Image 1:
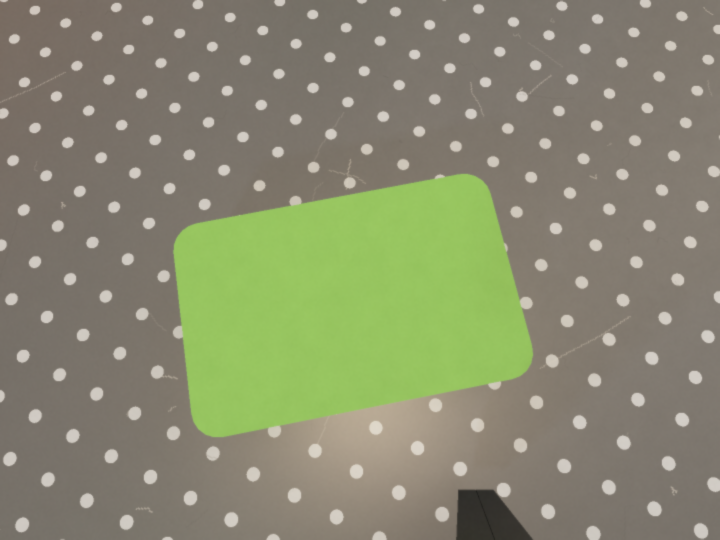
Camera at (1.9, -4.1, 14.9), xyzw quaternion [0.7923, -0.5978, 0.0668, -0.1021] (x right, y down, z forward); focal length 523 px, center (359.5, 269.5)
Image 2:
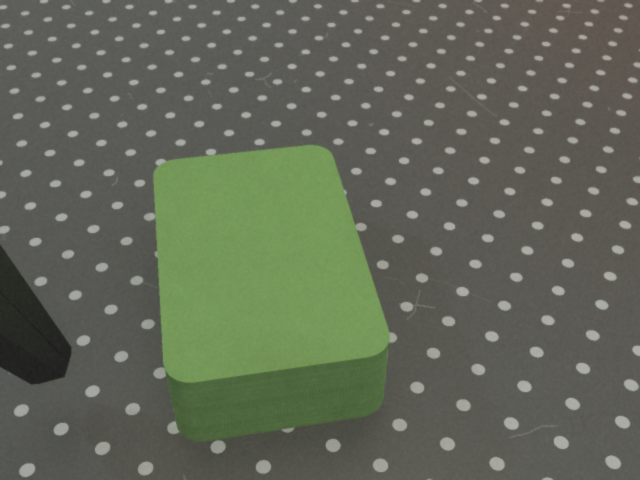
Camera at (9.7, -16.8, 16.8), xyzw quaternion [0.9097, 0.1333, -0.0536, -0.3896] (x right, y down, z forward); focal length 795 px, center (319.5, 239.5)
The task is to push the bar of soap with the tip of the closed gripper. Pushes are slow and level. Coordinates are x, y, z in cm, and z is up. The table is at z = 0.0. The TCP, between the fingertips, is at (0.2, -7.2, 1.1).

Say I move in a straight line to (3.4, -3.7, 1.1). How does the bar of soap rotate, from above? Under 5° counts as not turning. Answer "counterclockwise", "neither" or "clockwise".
neither
